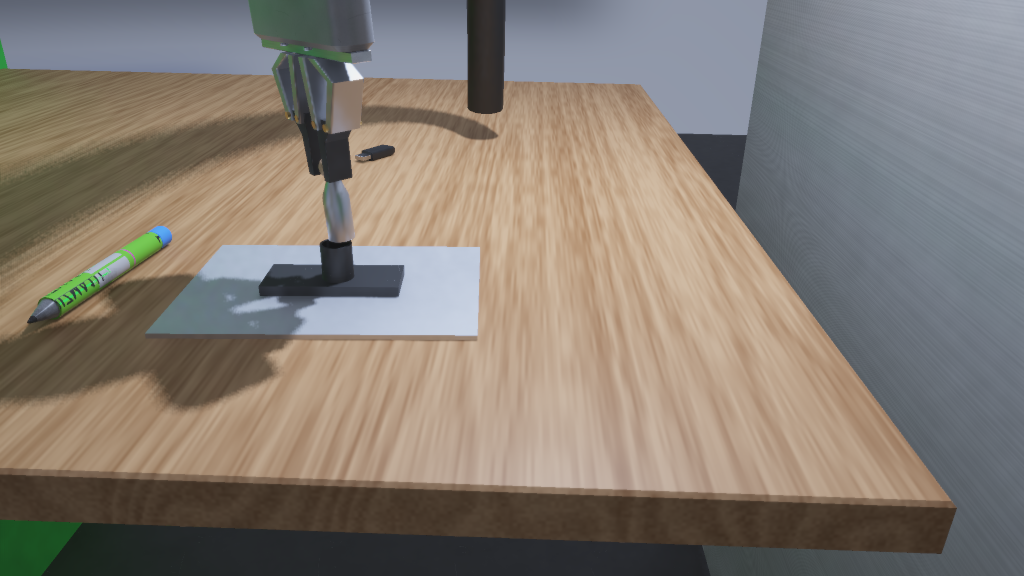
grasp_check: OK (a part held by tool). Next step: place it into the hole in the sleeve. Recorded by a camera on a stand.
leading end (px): [342, 238]
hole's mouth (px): [335, 243]
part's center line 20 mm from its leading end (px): [337, 209]
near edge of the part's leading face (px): [342, 242]
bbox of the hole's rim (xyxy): [322, 238, 349, 248]
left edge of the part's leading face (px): [329, 239]
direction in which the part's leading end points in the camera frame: [0.05, 0.91, 0.42]
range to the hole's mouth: 50.7 cm
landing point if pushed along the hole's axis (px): [342, 242]
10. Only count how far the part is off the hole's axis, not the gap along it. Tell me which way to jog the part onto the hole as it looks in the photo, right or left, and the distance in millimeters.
Left, 4 millimeters
